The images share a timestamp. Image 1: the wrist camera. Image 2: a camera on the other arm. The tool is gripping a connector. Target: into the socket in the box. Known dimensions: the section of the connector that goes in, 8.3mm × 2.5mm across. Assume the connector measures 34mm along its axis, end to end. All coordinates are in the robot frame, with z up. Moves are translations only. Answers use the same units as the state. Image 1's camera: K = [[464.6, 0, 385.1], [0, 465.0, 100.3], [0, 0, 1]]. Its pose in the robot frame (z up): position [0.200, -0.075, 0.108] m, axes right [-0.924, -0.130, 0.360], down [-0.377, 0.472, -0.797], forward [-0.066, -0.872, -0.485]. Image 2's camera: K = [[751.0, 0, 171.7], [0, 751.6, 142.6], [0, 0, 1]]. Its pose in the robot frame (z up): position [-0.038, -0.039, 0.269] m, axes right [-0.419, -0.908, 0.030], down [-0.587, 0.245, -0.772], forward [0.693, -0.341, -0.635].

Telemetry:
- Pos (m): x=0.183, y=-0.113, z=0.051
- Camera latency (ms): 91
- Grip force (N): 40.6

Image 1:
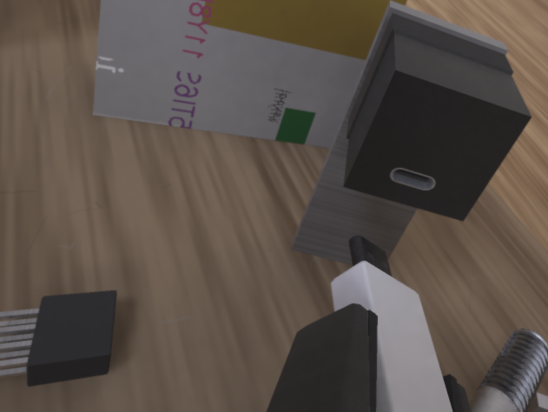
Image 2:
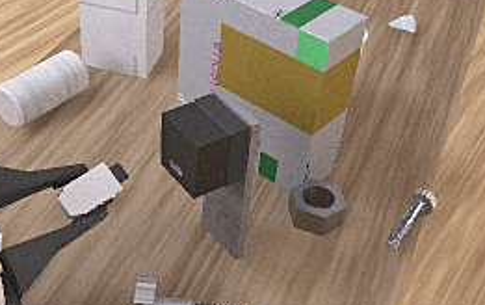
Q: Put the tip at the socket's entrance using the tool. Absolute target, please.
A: x=0.177, y=-0.135, z=0.050

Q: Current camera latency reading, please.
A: 91 ms

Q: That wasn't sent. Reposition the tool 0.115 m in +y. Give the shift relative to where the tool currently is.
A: x=0.000, y=0.115, z=0.000
